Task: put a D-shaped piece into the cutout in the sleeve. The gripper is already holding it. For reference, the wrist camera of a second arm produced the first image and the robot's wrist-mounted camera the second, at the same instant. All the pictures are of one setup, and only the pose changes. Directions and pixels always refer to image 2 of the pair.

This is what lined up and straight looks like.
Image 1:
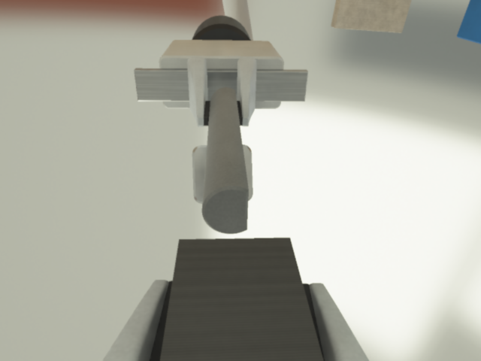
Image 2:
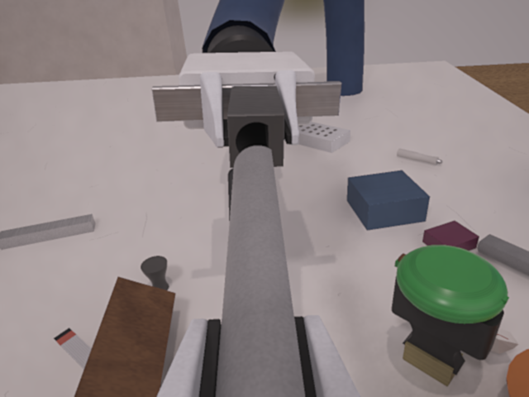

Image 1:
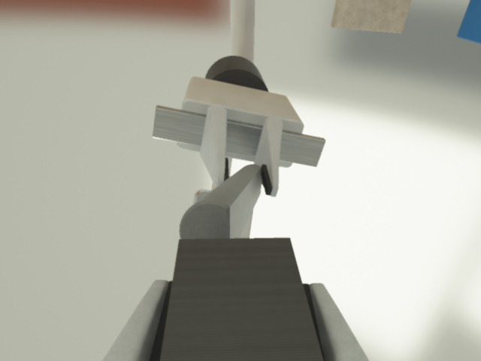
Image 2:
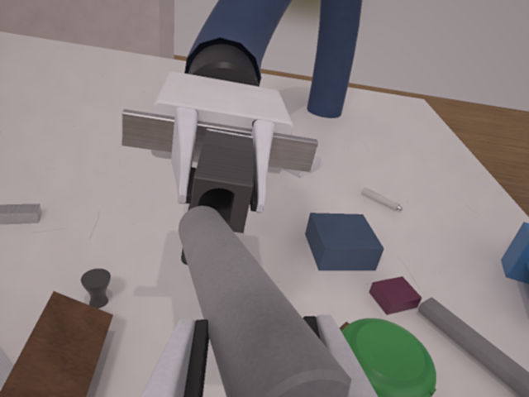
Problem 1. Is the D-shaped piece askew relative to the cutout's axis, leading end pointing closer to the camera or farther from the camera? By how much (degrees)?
Farther, 22°
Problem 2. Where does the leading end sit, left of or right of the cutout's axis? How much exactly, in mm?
Left, 5.6 mm

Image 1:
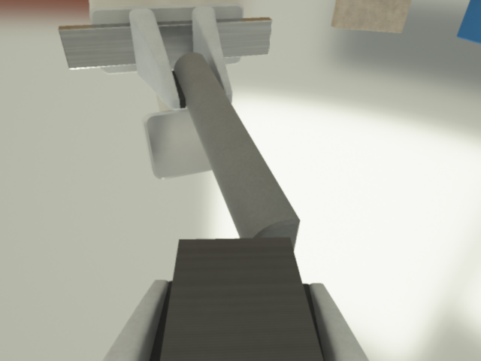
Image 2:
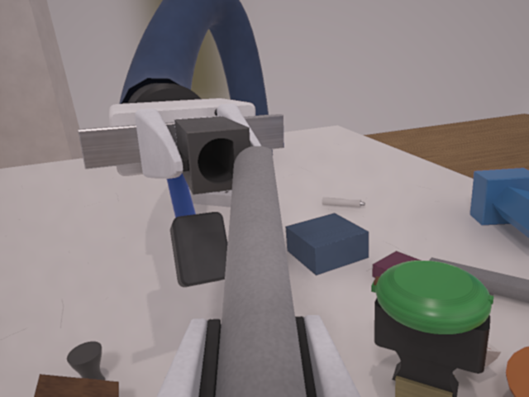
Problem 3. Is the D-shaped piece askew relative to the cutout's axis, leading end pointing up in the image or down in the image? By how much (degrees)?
Up, 12°
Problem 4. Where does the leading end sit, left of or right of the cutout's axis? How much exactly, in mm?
Right, 11.5 mm
